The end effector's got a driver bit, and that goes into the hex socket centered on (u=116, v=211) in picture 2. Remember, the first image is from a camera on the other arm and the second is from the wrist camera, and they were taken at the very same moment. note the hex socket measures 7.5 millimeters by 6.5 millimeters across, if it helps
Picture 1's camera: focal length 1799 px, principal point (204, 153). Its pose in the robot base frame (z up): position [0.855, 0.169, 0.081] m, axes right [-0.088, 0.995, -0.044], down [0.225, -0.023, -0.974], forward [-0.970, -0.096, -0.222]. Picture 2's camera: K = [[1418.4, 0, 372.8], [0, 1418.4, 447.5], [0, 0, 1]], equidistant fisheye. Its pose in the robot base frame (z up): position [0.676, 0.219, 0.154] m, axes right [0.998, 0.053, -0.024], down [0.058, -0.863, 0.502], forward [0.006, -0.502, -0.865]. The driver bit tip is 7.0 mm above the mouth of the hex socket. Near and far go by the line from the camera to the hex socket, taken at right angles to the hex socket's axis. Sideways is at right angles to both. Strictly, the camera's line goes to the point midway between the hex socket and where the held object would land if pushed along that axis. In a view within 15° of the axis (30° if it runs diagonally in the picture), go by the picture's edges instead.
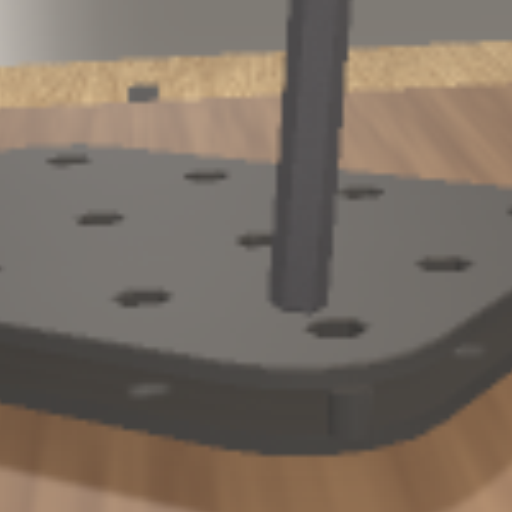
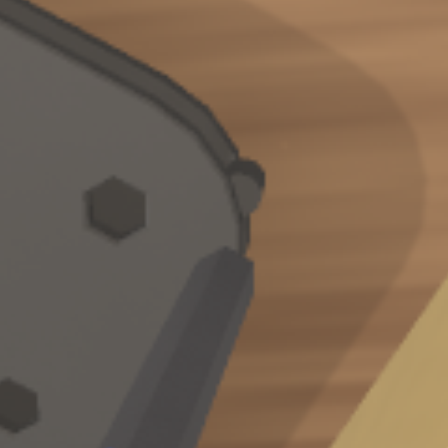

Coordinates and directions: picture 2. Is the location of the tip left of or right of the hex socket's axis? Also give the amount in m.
0.0136 m right
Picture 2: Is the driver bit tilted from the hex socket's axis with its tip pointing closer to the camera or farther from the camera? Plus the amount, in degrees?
5 degrees farther
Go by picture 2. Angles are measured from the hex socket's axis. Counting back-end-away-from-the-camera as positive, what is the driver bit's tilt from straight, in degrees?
-5 degrees
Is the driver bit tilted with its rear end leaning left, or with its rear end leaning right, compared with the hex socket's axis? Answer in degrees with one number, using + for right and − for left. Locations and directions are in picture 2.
-3
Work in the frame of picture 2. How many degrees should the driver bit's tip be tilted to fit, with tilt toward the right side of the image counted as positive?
-3°
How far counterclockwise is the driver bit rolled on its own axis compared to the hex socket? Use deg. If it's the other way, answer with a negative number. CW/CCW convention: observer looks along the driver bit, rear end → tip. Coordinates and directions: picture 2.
0
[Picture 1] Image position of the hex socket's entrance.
(336, 327)
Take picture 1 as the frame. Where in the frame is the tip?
(297, 306)
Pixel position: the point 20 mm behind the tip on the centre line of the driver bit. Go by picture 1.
(310, 134)
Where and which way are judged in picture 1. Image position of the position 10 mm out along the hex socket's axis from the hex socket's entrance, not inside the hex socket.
(334, 248)
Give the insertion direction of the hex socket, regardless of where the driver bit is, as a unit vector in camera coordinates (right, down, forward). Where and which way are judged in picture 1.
[0.04, 0.97, 0.22]
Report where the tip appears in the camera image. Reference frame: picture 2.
(226, 275)
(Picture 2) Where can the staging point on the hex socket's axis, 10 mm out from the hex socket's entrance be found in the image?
(97, 245)
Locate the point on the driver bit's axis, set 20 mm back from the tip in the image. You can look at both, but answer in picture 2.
(197, 340)
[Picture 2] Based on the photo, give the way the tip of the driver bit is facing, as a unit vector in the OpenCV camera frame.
[0.04, -0.41, 0.91]
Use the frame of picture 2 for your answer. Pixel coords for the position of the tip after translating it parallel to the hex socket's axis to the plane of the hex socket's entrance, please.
(233, 250)
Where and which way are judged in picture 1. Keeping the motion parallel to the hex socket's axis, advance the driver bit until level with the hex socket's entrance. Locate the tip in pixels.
(299, 364)
